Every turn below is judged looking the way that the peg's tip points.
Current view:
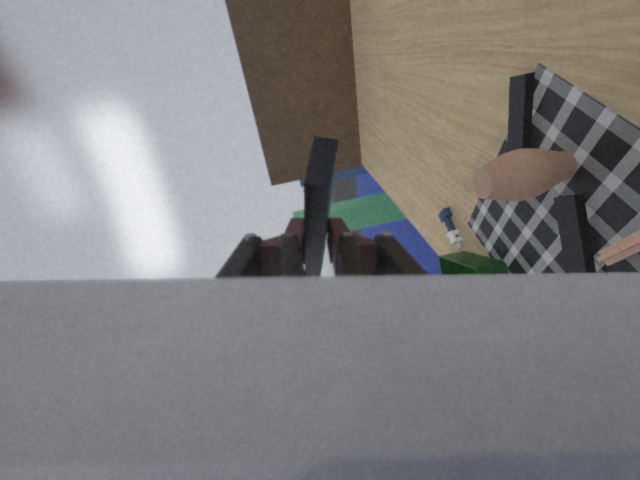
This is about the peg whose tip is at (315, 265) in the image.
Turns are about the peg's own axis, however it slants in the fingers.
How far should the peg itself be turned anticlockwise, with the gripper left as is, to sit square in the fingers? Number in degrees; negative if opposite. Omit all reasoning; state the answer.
11
